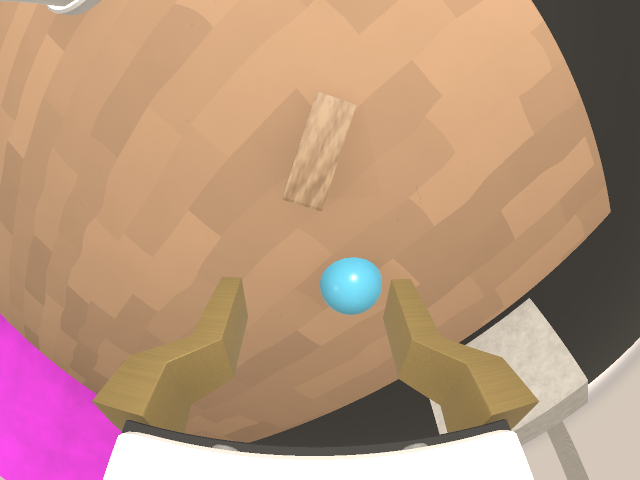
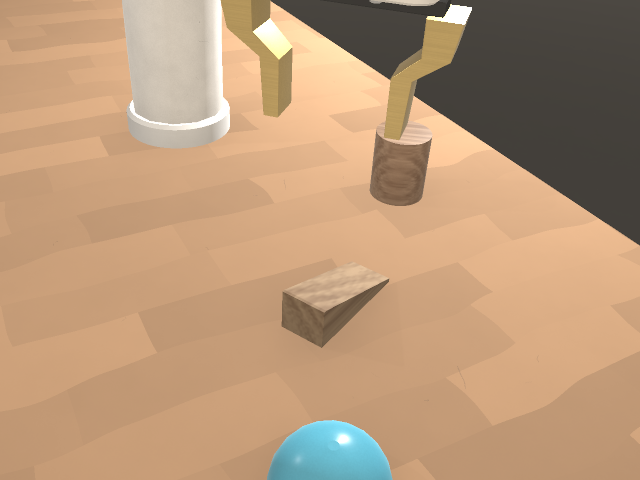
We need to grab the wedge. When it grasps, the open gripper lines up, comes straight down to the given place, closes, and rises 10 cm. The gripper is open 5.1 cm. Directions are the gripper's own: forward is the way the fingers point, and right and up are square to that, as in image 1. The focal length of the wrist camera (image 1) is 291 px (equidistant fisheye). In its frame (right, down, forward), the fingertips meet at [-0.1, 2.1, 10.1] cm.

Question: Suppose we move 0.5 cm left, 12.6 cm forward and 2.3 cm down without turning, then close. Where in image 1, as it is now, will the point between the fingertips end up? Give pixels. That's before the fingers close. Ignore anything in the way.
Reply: [307, 213]

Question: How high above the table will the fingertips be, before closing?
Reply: 1.0 cm

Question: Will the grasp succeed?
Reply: No

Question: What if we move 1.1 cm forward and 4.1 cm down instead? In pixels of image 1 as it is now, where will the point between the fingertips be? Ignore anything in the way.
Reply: [314, 348]

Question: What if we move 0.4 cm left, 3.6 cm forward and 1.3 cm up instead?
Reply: [308, 222]
